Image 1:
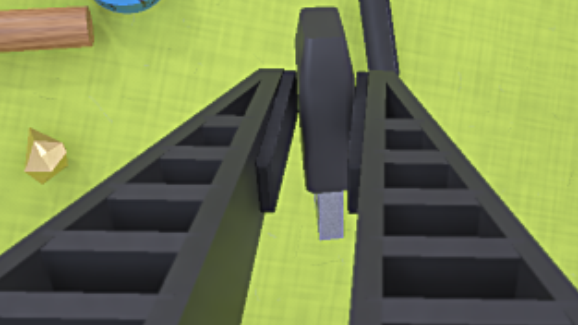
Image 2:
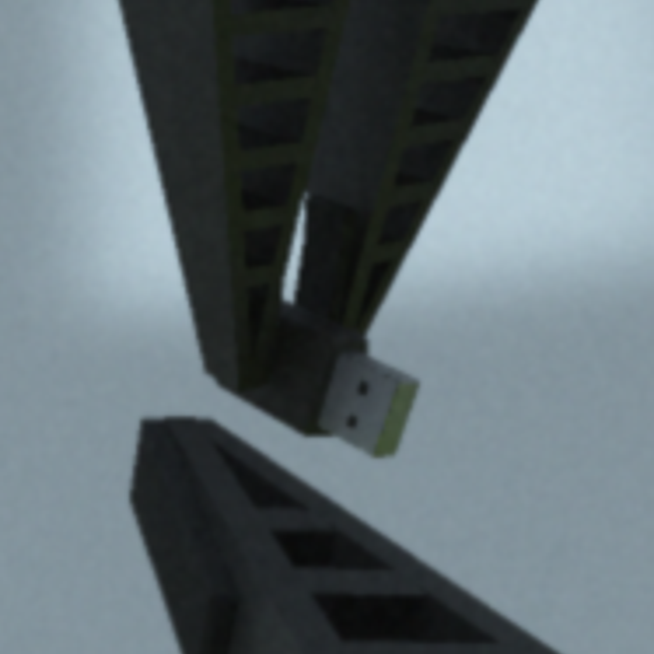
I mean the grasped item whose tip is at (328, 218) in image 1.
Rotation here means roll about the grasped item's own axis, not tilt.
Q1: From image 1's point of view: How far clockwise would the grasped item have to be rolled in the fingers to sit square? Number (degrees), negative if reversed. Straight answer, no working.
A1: 10
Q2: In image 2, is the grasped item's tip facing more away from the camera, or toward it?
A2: toward
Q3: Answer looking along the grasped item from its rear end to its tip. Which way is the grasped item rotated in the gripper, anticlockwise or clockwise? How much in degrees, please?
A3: anticlockwise, 10°
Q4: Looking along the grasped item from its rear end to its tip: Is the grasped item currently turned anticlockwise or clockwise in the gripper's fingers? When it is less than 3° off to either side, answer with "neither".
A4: anticlockwise
